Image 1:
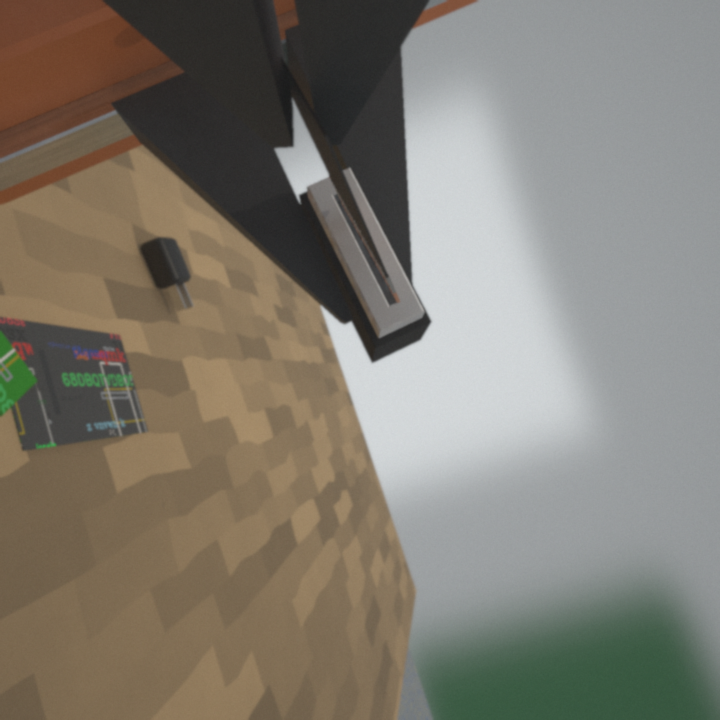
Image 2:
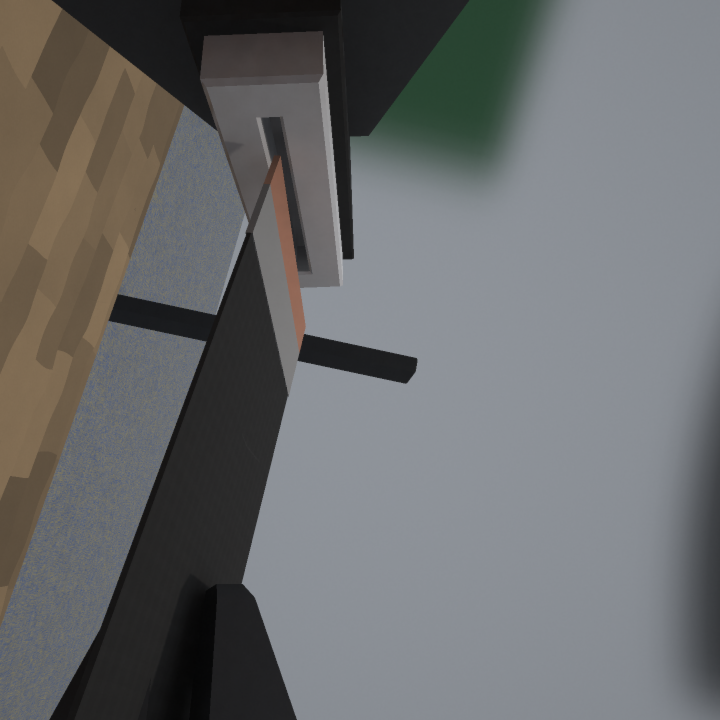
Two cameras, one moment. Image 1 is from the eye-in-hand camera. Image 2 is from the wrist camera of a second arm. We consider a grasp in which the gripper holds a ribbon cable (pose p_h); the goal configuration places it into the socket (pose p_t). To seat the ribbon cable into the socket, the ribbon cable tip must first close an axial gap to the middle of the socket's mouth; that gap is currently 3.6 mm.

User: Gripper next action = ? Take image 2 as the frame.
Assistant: Tilt the ribbon cable's back end 11° to the right and 13° further from the camera, pivoting on its tip. Move the ribbon cable 2.4 mm nearer to the camera. Then guide it straight in.
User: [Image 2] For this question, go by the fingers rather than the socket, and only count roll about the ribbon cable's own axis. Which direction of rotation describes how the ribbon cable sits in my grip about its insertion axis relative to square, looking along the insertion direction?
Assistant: Counterclockwise
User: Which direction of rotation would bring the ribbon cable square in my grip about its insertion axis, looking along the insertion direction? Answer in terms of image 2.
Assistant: Clockwise
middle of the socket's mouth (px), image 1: (364, 247)
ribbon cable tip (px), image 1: (370, 251)
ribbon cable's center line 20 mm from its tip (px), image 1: (341, 188)
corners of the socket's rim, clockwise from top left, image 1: (333, 194), (340, 191), (396, 301), (389, 305)
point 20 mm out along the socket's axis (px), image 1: (367, 201)
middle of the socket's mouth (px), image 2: (290, 211)
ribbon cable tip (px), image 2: (292, 254)
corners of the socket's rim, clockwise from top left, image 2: (260, 120), (279, 119), (309, 273), (297, 273)
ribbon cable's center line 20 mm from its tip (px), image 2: (244, 421)
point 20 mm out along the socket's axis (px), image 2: (287, 398)
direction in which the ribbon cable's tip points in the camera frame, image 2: [0.13, -0.80, 0.58]
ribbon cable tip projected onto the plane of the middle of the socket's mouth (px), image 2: (292, 226)
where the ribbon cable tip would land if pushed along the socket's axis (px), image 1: (370, 258)
